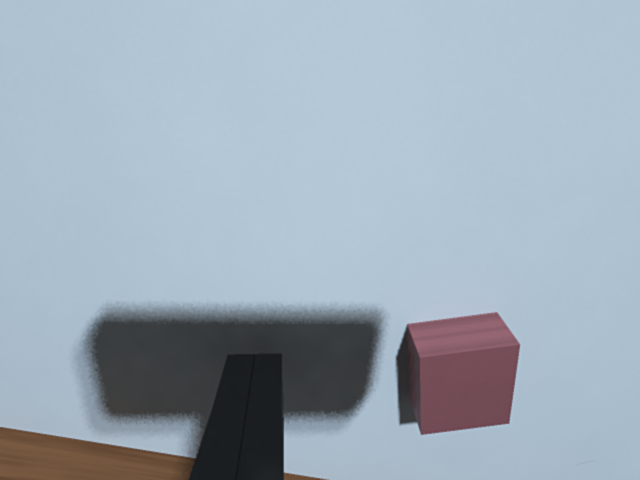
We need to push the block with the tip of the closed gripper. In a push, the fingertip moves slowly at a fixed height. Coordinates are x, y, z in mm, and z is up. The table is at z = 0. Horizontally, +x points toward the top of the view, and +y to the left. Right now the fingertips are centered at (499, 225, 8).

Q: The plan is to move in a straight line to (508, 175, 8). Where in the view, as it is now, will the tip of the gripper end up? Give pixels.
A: (472, 340)

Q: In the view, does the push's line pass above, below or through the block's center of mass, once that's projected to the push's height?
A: Above it

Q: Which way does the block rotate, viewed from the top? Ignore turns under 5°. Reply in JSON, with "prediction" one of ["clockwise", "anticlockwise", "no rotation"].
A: {"prediction": "clockwise"}

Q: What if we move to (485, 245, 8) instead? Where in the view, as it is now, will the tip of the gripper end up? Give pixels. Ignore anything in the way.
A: (184, 421)
